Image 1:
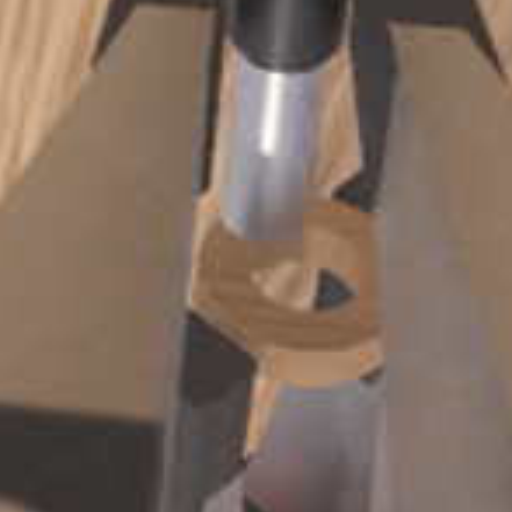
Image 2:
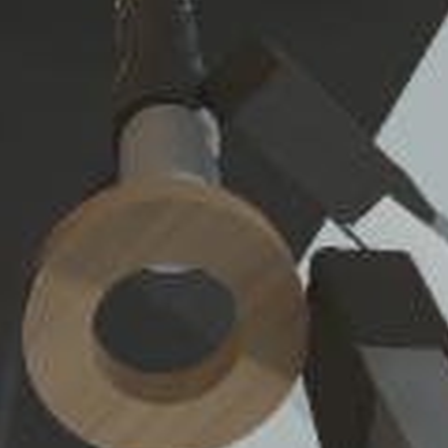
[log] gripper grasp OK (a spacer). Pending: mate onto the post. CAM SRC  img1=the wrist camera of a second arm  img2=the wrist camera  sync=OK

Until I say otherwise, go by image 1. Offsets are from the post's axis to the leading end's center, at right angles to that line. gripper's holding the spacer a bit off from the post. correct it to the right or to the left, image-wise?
to the left
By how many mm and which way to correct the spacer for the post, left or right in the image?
6 mm left
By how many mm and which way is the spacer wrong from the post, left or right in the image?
6 mm right
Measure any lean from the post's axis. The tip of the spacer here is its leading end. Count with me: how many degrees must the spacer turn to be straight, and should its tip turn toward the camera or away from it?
2 degrees, toward the camera.
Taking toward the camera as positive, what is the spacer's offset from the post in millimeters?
4 mm
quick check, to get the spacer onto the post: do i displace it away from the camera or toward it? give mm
away from the camera, 4 mm
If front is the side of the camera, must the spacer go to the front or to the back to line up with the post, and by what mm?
To the back, 4 mm.
